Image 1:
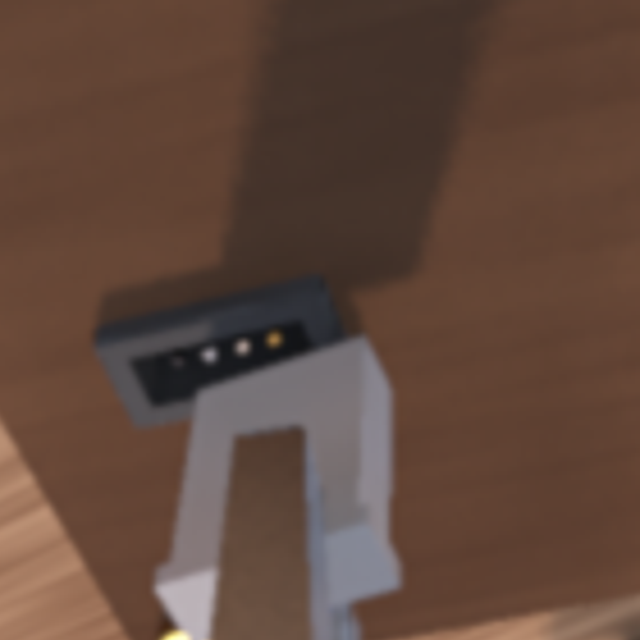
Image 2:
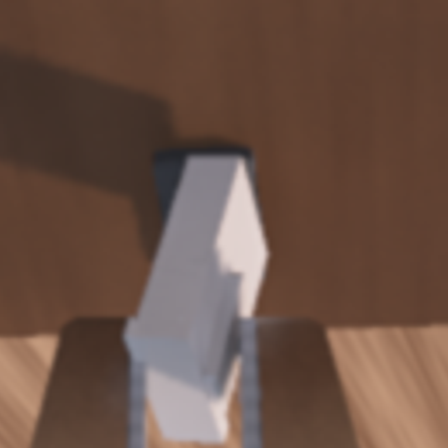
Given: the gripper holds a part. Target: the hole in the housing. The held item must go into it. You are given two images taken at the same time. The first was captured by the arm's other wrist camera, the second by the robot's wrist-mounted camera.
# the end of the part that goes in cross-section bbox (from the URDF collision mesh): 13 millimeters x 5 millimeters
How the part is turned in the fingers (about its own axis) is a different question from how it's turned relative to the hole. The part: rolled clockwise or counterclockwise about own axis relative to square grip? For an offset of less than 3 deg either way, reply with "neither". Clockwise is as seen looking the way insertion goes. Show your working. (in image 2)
Across its tip, its midline runs from (204, 204) to (255, 204)
Square in the fingers, that would run from (203, 199) to (255, 208)
So it's rolled about 13° counterclockwise
So: counterclockwise
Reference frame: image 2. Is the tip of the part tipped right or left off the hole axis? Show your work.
Tip at (229, 204)
20 mm back along its center line: (181, 371)
If it were straight, that would be at (220, 374)
The difference has a component of 39.5 px left
At about 11.72 px/mm, that's 39.5 / 11.72 = 3.4 mm
Its rear end leans asin(3.4 / 20) = 10° that way, so its tip points right
So: right
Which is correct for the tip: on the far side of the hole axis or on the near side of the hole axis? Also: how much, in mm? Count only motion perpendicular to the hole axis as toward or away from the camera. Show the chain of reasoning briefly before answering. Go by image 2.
Image 2: tip at (229, 204), hole at (210, 226)
Image 1: tip at (294, 388), hole at (225, 365)
Let g be the gap along the axis, d the offset away from image 2's camera, and s the offset to the right in image 2
s ≈ 1.7 mm
In image 2 it looks -2.2 mm out along the axis: 0.74 g + 0.68 d - 0.01 s = -2.2
In image 1 it looks 5.1 mm across the axis (right is positive): -0.97 d + 0.23 s = 5.1
Solving: g = 1.5 mm, d = -4.9 mm
So: 4.9 mm to the near side
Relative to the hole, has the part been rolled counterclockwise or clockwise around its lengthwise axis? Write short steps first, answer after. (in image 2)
Across its tip, its midline runs from (204, 204) to (255, 204)
Matched to the hole, that would run from (204, 202) to (255, 206)
So it's rolled about 6° counterclockwise
So: counterclockwise
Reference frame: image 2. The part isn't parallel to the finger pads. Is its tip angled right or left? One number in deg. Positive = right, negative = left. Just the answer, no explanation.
13
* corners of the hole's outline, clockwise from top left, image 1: (127, 359), (301, 319), (323, 371), (152, 408)
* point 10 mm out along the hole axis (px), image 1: (220, 464)
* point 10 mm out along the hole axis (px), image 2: (205, 305)
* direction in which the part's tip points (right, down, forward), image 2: [0.23, -0.75, 0.62]
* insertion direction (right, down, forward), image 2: [0.06, -0.76, 0.65]
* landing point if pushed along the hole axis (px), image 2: (230, 192)
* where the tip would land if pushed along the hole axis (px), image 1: (294, 374)
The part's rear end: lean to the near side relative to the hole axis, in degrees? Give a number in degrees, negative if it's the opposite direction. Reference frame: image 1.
9
